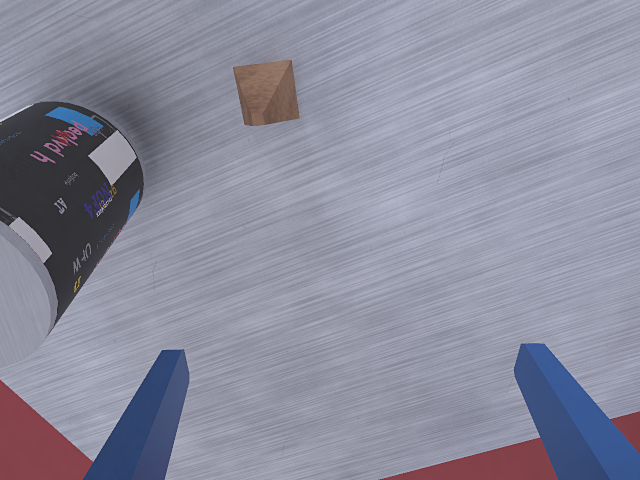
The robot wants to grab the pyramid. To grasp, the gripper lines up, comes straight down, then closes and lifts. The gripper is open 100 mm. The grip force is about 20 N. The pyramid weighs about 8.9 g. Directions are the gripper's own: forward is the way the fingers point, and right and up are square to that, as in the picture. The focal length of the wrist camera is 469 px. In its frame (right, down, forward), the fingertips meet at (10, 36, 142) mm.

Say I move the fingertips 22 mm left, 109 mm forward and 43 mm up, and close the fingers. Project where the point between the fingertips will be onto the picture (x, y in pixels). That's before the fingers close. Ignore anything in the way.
(288, 114)

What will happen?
It's held firmly, and lifts cleanly.
